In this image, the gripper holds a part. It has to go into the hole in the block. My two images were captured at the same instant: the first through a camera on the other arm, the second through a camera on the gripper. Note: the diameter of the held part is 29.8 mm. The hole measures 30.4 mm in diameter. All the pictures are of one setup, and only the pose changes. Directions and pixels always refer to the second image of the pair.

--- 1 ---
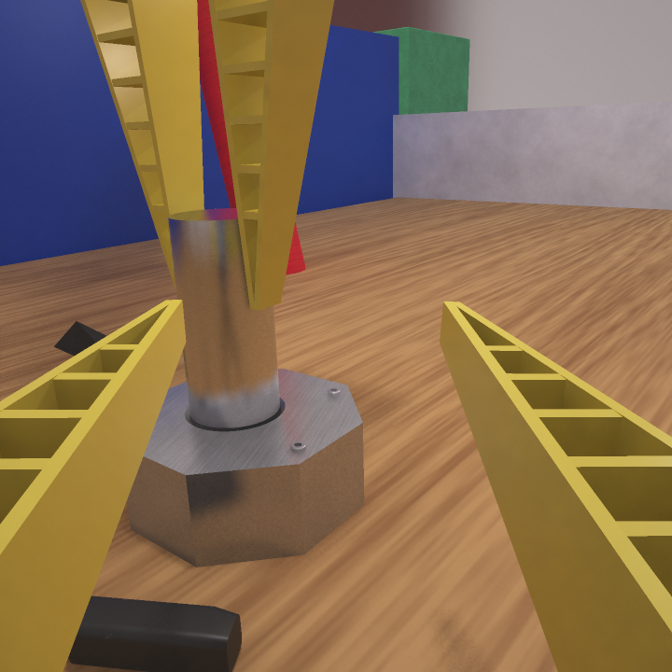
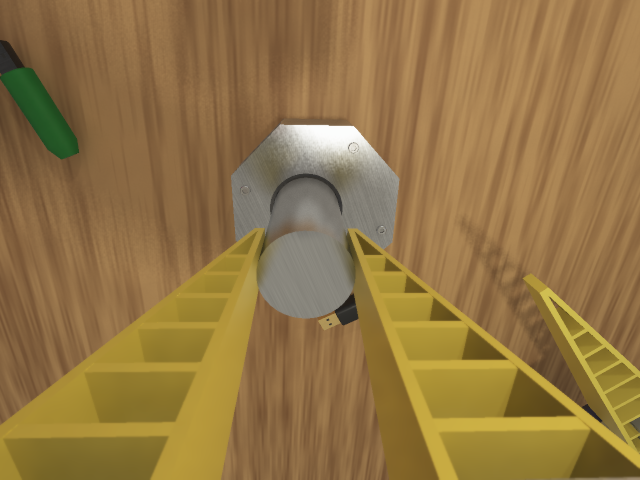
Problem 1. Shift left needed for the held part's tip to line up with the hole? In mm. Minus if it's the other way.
0
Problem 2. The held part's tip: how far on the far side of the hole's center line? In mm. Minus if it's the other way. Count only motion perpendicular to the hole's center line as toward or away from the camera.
0
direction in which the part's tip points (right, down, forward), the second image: [-0.03, -0.41, 0.91]

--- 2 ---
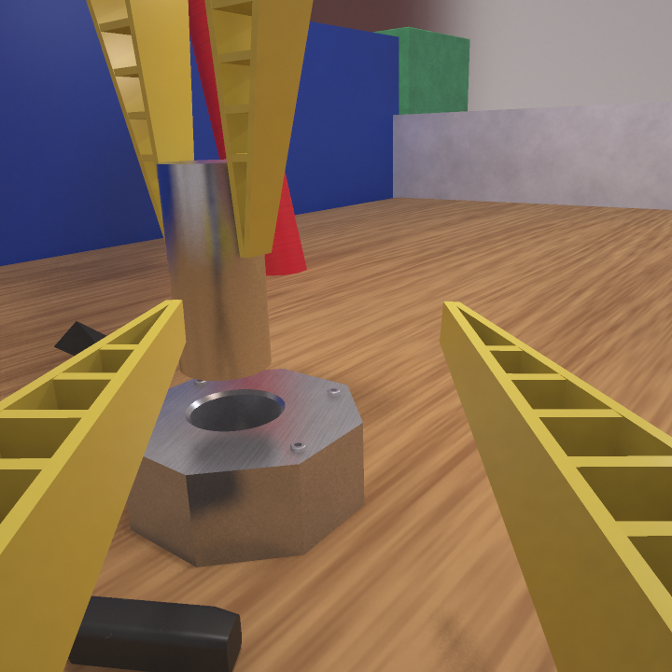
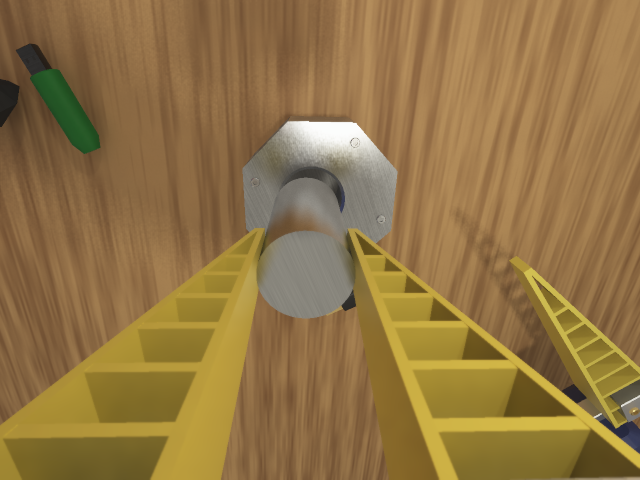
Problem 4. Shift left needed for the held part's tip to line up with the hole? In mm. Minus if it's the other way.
-3
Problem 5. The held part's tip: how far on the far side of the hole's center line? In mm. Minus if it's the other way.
0
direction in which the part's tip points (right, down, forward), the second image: [-0.03, -0.41, 0.91]

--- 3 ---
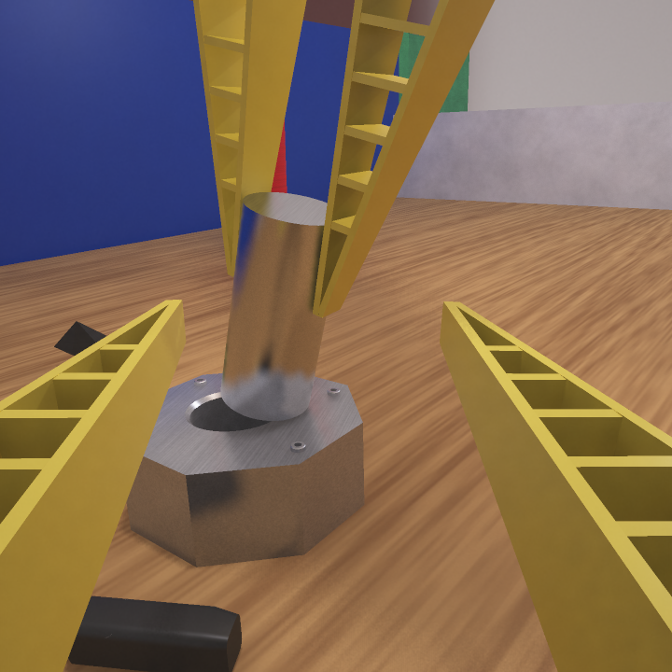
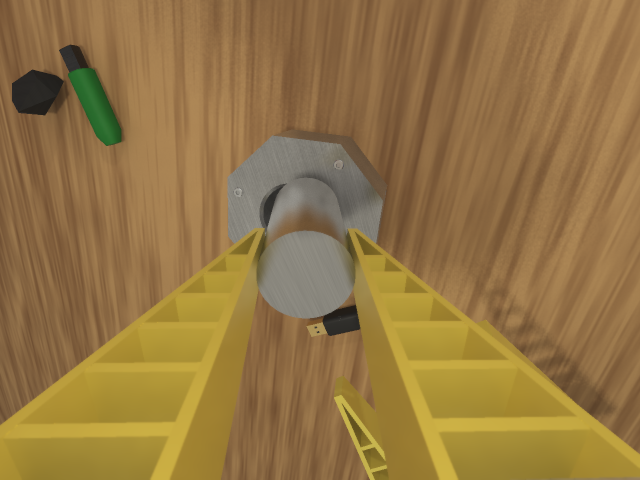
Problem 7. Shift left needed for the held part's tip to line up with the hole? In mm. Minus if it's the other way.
+9
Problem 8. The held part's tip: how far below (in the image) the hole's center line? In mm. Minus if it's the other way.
-6
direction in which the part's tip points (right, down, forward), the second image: [-0.03, -0.41, 0.91]

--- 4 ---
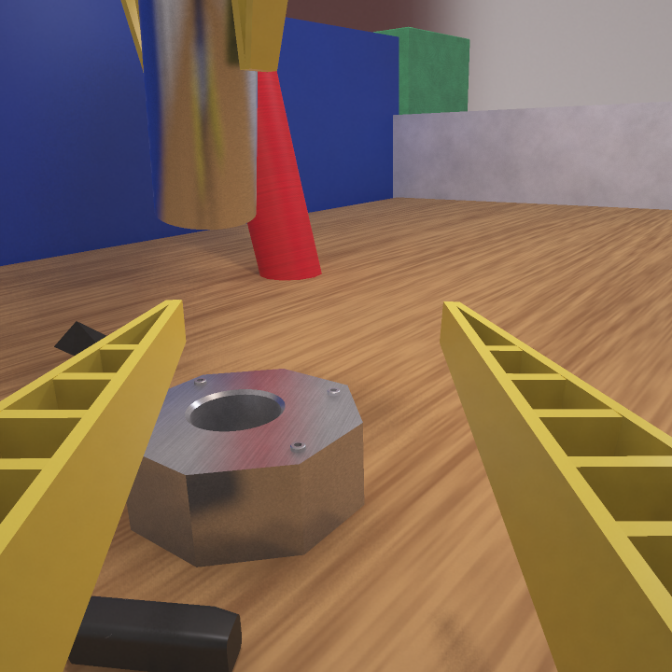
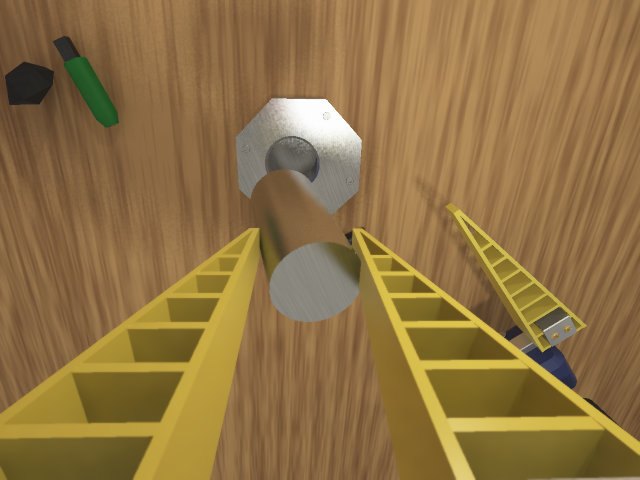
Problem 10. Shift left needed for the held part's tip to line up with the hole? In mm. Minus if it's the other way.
-2
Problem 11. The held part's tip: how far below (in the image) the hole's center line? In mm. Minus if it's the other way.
+3
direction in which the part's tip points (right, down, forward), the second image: [-0.24, -0.50, 0.83]

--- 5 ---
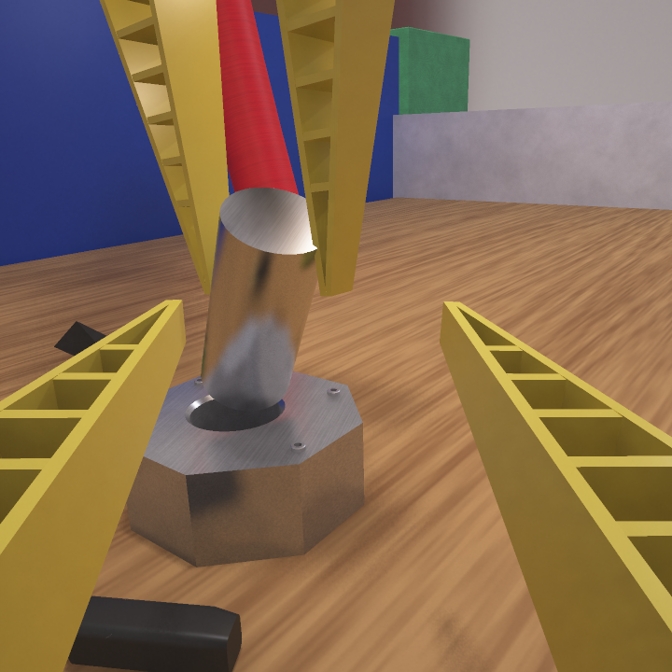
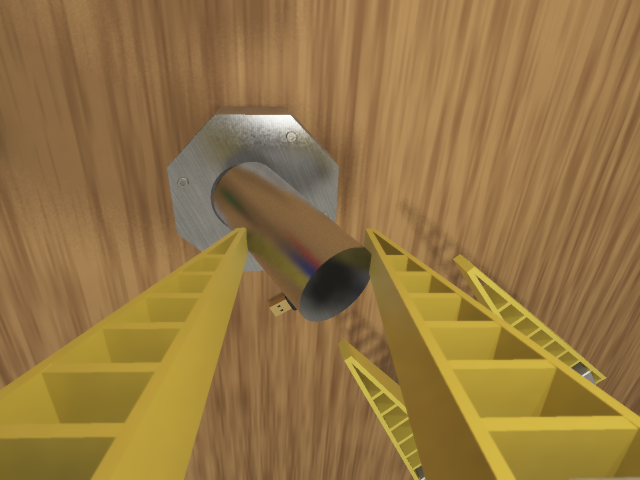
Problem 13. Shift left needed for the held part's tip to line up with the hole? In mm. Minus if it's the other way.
-1
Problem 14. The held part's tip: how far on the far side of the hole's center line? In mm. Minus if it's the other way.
-6
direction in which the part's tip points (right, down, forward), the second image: [-0.58, -0.55, 0.61]
